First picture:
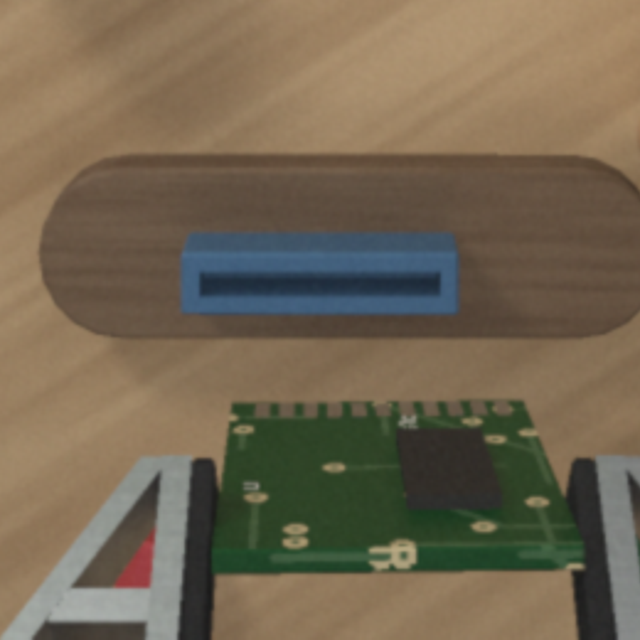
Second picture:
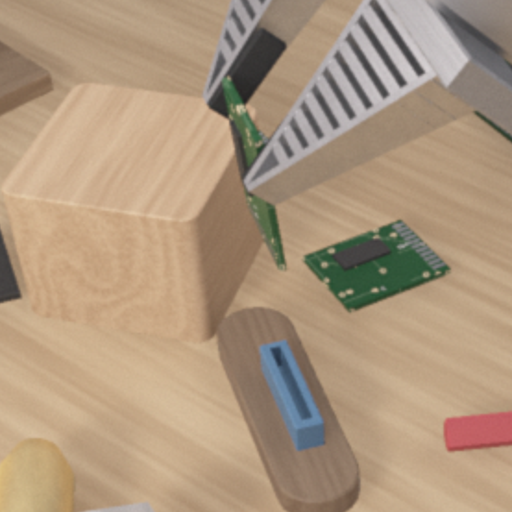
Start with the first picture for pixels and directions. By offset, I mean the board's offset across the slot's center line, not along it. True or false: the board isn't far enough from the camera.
True
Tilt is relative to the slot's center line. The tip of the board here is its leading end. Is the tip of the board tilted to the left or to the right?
The tip is tilted to the left.
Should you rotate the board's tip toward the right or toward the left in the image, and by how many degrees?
Toward the right, 1.7°
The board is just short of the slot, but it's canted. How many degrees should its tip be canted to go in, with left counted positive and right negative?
-1.7°
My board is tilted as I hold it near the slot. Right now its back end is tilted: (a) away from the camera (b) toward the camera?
b
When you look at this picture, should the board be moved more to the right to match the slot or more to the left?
left
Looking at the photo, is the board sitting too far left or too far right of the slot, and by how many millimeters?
Too far right, 5.6 mm
